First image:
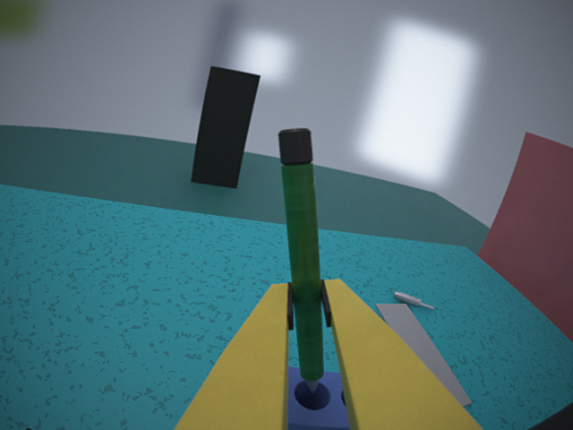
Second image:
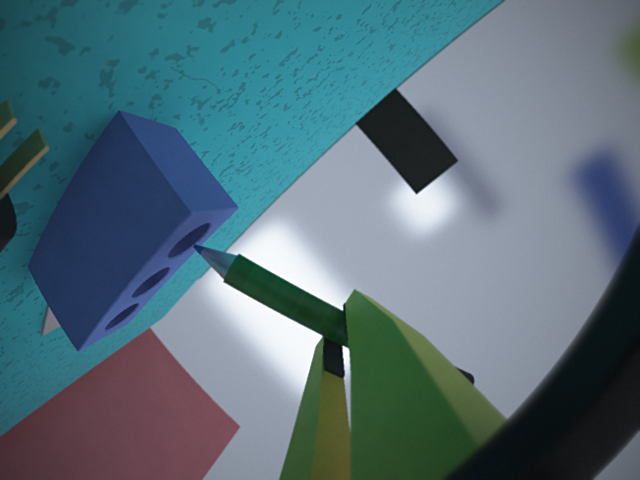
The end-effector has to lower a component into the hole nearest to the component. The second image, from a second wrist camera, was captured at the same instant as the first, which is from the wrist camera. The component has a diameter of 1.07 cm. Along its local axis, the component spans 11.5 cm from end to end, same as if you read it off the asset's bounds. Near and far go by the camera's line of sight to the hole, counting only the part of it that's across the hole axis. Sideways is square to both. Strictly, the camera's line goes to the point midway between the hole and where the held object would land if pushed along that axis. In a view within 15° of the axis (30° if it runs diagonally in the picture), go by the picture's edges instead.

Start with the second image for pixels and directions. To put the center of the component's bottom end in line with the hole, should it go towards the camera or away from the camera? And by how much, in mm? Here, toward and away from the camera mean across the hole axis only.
Away, 1 mm

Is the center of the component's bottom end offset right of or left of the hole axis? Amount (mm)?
0 mm

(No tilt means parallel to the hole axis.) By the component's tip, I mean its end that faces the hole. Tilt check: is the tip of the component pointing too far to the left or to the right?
left

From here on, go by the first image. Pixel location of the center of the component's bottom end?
(313,392)

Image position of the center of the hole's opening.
(312,394)

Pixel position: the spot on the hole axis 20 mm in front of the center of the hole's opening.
(326,371)

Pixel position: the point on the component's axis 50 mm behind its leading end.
(307,307)

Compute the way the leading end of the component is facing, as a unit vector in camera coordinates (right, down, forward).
[0.09, 0.97, 0.23]

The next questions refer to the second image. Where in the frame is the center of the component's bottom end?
(193,245)

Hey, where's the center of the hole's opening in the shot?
(189,241)

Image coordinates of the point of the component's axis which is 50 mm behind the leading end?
(327,320)

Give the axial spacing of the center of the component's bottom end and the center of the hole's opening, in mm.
2 mm

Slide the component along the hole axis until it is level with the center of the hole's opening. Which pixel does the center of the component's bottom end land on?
(190,240)

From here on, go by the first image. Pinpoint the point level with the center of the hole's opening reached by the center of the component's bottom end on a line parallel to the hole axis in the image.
(311,394)
